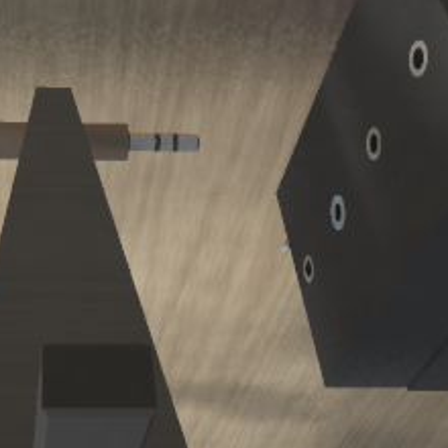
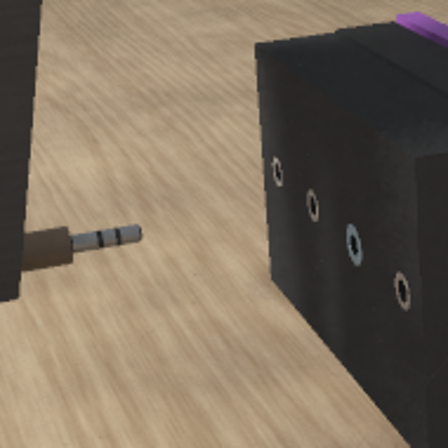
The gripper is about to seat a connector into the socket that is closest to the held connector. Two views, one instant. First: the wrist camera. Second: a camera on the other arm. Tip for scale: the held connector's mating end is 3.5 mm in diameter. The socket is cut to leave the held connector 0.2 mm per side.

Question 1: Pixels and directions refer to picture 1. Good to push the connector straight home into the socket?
Yes. It's lined up and straight, so push it straight in.
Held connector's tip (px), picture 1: (198, 142)
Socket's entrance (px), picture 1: (373, 143)
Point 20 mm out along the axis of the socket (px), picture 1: (274, 142)
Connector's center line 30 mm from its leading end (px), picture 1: (44, 141)
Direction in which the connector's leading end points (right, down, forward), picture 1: [1.00, 0.01, 0.05]
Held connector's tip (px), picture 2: (140, 232)
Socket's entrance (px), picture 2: (313, 205)
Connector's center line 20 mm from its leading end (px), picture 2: (37, 250)
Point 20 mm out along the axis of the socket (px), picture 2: (216, 222)
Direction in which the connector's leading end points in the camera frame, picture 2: [0.96, -0.12, 0.26]
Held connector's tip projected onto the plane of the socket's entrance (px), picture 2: (313, 203)
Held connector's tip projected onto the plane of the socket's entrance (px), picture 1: (374, 145)
